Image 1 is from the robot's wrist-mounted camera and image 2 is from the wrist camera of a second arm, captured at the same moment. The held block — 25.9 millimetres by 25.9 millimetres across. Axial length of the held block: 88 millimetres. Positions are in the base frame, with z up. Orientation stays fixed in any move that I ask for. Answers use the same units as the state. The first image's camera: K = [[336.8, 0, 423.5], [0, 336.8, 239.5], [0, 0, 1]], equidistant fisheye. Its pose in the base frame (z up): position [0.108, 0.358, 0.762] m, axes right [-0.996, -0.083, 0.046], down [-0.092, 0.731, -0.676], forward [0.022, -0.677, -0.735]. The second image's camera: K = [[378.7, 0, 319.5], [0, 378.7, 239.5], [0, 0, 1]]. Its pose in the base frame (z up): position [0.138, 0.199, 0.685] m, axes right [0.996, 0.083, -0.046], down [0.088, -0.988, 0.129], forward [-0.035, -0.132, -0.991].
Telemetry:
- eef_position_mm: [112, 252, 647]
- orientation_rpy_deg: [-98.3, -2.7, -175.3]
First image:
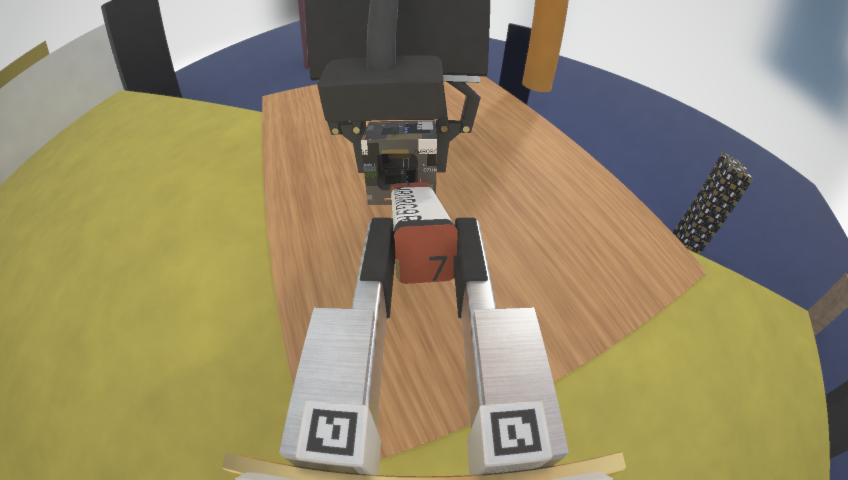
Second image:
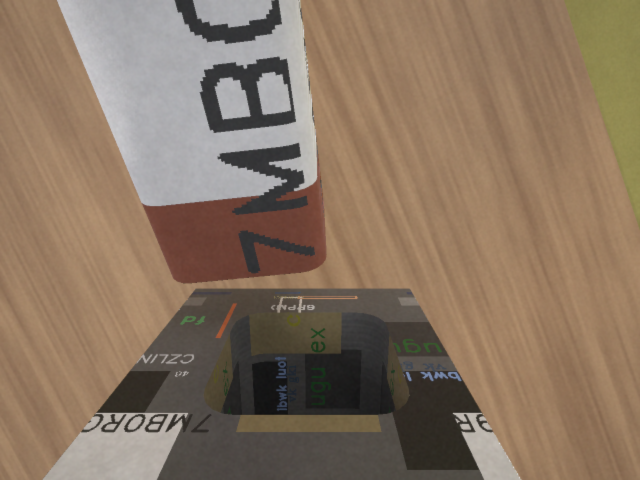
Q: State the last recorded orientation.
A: [-98.3, -2.7, -175.3]

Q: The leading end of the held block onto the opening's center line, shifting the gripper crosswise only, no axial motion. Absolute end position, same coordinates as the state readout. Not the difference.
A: [123, 251, 660]
